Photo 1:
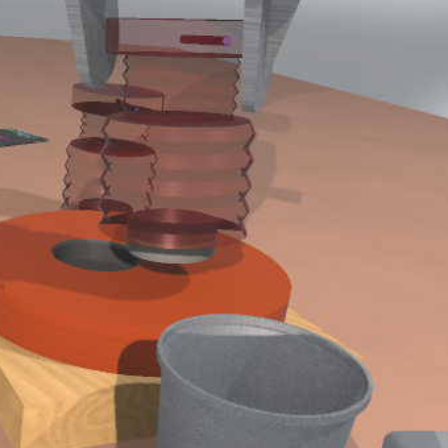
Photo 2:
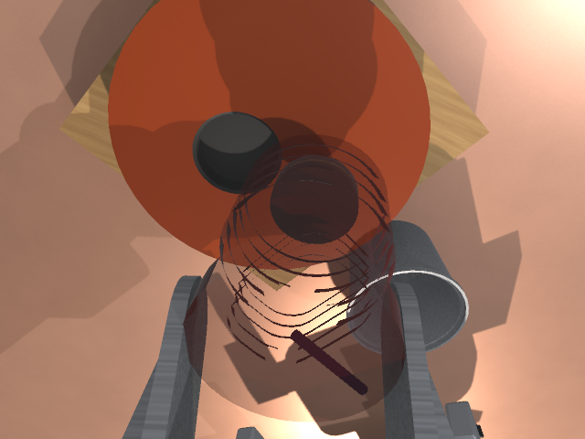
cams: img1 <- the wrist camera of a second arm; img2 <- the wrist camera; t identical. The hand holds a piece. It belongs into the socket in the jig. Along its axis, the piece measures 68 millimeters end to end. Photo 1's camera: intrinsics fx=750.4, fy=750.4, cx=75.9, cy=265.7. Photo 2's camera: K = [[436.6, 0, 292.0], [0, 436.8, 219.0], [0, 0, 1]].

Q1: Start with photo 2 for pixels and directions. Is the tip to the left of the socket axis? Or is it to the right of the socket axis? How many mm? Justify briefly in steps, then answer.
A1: Tip at (316, 192), socket at (237, 155)
Gap along the axis ≈ 9.9 mm
Pushed straight in, it lands at (315, 178)
Its miss has a component of 80.6 px to the right
Scale that way ≈ 2.91 px/mm
Offset = 80.6 / 2.91 = 27.7 mm
=> right, 27.7 mm
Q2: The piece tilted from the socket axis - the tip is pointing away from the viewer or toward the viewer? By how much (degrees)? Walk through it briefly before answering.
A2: Tip at (316, 192)
50 mm back along its center line: (300, 293)
If it were straight, that would be at (320, 298)
The difference has a component of 2.3 px toward the viewer
At about 3.2 px/mm, that's 2.3 / 3.2 = 0.7 mm
Its back end leans asin(0.7 / 50) = 1° that way, so its tip points away from the viewer
=> away, 1 degree
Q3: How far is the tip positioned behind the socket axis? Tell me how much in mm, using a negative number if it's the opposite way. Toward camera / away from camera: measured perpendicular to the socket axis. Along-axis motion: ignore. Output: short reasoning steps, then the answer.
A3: Photo 2: tip at (316, 192), socket at (237, 155)
Photo 1: tip at (170, 250), socket at (96, 254)
Let g be the gap along the axis, d the offset away from photo 2's camera, and s the offset to the right in photo 2
s ≈ 27.6 mm
In photo 2 it looks 3.4 mm out along the axis: 0.45 g + 0.88 d - 0.18 s = 3.4
In photo 1 it looks 3.6 mm out along the axis: 0.94 g - 0.31 d - 0.15 s = 3.6
Solving: g = 9.7 mm, d = 4.5 mm
=> 4.5
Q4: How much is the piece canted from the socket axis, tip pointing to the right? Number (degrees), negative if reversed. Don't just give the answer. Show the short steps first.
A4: Tip at (316, 192)
50 mm back along its center line: (300, 293)
If it were straight, that would be at (320, 298)
The difference has a component of 20.4 px to the left
At about 4.27 px/mm, that's 20.4 / 4.27 = 4.8 mm
Its back end leans asin(4.8 / 50) = 6° that way, so its tip points to the right
=> 6
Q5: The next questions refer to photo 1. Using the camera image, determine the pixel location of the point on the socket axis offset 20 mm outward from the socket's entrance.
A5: (102, 197)
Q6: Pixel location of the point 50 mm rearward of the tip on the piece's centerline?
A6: (180, 85)
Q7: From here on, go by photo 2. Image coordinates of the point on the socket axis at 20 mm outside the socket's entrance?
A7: (228, 183)
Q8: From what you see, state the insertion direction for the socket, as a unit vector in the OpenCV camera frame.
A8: [0.03, -0.55, 0.83]
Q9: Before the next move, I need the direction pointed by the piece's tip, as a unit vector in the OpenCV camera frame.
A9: [0.12, -0.52, 0.84]
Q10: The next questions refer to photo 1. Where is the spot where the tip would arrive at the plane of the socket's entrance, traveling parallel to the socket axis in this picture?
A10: (166, 280)
